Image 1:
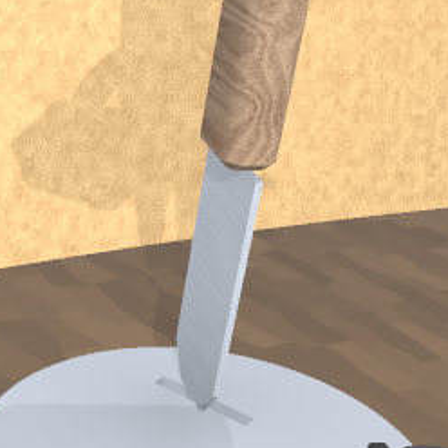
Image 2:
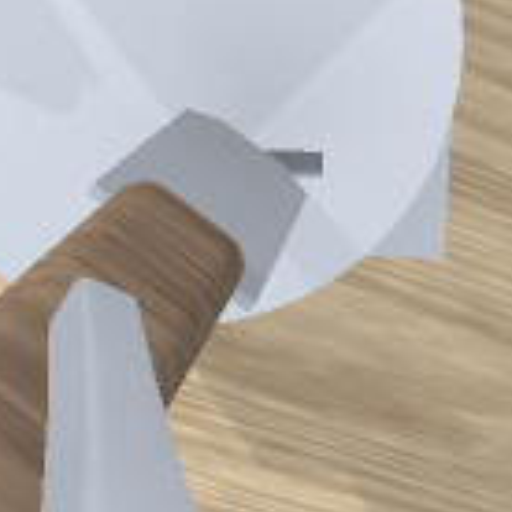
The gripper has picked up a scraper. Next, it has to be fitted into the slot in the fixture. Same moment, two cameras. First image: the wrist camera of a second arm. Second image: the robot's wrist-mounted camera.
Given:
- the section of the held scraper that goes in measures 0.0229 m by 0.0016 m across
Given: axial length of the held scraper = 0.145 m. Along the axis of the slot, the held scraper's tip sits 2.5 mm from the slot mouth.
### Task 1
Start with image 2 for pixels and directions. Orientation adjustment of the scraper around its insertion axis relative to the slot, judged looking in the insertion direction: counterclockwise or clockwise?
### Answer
counterclockwise
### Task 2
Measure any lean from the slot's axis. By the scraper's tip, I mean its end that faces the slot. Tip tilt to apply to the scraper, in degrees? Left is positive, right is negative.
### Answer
+5°
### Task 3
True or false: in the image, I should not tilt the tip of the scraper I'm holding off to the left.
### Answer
False
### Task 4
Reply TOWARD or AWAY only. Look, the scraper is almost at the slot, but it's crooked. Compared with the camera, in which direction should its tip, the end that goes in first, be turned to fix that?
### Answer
TOWARD
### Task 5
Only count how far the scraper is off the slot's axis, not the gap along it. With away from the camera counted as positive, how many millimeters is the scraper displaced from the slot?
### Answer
-3.8 mm
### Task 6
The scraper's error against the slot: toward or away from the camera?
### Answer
Toward
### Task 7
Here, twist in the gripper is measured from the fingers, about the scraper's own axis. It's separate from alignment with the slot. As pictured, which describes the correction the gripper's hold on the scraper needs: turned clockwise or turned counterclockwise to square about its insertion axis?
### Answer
It needs to be turned counterclockwise.
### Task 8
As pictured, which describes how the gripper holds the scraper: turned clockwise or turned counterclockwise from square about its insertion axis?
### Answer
It's held turned clockwise from square.
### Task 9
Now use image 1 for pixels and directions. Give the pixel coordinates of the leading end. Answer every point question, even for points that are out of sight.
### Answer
(191, 394)
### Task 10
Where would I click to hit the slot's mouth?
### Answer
(203, 400)
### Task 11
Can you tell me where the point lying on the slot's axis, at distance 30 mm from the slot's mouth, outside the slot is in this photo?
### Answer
(224, 282)
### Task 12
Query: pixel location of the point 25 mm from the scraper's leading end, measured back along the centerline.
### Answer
(208, 301)
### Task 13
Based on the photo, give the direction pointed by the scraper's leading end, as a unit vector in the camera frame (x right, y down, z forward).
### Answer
[-0.15, 0.75, 0.64]
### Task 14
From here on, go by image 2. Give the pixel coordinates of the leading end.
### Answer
(252, 145)
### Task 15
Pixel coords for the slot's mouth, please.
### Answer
(245, 161)
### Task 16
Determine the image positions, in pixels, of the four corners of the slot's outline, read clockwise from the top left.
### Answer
(168, 147), (323, 151), (323, 176), (169, 172)
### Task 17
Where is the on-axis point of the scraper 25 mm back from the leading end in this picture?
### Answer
(224, 180)
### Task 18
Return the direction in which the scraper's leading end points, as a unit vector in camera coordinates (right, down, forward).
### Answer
[0.33, -0.26, 0.91]
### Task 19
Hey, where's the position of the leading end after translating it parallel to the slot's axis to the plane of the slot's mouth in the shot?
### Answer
(254, 141)
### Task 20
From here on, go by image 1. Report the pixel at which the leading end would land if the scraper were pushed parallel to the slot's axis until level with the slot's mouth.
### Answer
(190, 403)
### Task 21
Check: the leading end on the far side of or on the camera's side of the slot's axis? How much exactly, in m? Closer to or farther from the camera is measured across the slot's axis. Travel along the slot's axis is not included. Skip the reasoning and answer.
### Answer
0.0025 m to the camera's side
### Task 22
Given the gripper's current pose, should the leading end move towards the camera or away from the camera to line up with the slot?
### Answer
away
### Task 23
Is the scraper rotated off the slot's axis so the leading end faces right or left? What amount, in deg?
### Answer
1° left
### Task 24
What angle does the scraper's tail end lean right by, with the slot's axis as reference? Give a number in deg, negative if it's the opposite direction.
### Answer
1
